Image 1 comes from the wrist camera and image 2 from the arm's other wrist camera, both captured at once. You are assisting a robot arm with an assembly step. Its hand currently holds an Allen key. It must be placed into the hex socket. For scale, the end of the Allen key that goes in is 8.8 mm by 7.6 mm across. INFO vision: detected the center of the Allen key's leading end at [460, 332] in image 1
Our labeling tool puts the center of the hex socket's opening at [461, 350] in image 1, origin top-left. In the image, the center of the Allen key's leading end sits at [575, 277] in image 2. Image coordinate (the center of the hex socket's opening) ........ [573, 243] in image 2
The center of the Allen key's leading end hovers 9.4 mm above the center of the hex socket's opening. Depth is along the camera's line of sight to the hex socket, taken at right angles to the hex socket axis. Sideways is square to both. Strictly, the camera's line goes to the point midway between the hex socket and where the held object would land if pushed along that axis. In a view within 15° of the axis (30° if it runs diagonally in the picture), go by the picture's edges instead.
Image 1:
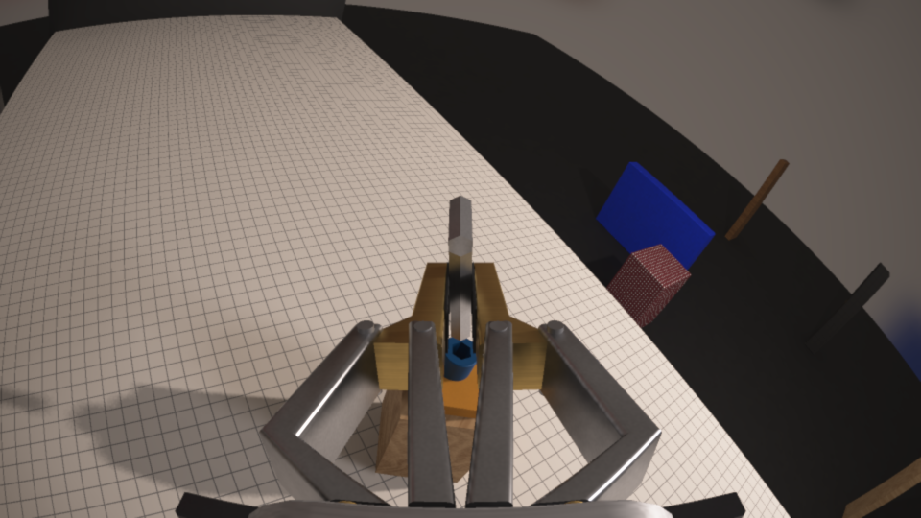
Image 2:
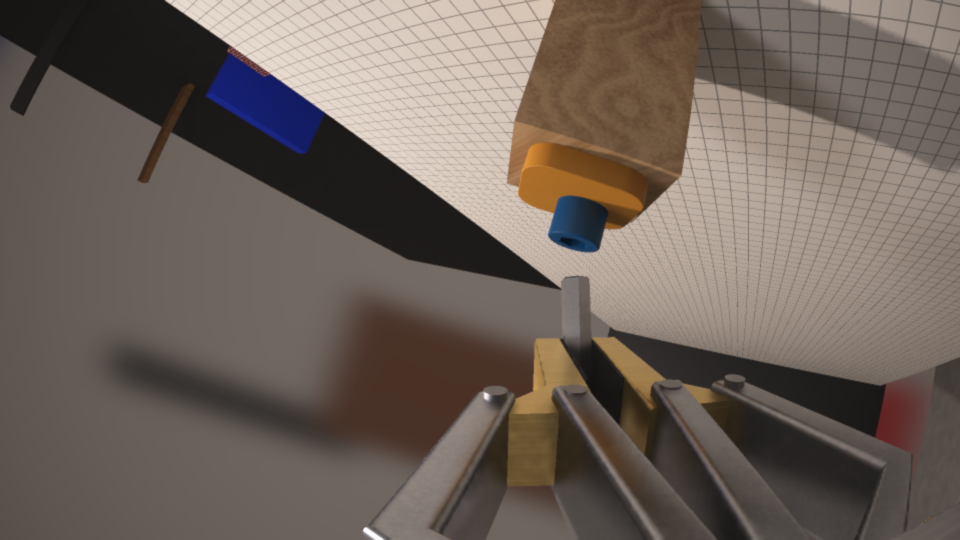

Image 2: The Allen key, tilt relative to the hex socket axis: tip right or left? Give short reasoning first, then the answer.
Tip at [575, 277]
20 mm back along its center line: [576, 347]
If it were straight, that would be at [555, 344]
The difference has a component of 21.0 px right
At about 3.49 px/mm, that's 21.0 / 3.49 = 6.0 mm
Its rear end leans asin(6.0 / 20) = 17° that way, so its tip points left
Final answer: Left
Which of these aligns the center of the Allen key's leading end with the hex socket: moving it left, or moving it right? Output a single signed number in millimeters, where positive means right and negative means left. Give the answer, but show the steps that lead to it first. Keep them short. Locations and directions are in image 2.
Tip at [575, 277], hex socket at [573, 243]
Gap along the axis ≈ 9.4 mm
Pushed straight in, it lands at [583, 247]
Its miss has a component of 10.9 px right
Scale that way ≈ 3.4 px/mm
Offset = 10.9 / 3.4 = 3.2 mm
Final answer: -3.2
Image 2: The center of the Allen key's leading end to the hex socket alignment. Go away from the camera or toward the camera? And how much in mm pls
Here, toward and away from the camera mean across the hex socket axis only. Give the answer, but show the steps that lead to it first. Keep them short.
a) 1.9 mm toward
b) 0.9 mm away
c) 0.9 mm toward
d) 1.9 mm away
Image 2: tip at [575, 277], hex socket at [573, 243]
Image 1: tip at [460, 332], hex socket at [461, 350]
Let g be the gap along the axis, d the offset away from image 2's camera, and s the offset to the right in image 2
s ≈ 3.2 mm
In image 2 it looks 9.6 mm out along the axis: 0.96 g + 0.28 d = 9.6
In image 1 it looks -3.7 mm across the axis (right is positive): -0.51 d - 0.86 s = -3.7
Solving: g = 9.5 mm, d = 1.9 mm
Final answer: a
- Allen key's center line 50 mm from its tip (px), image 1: [460, 235]
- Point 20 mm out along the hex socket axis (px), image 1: [477, 321]
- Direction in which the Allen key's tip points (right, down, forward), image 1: [0.00, 0.74, 0.68]
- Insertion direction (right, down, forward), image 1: [-0.30, 0.71, 0.64]
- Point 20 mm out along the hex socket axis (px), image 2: [554, 308]
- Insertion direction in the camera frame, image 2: [0.30, -0.94, 0.17]
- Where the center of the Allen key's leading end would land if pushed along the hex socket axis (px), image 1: [453, 346]
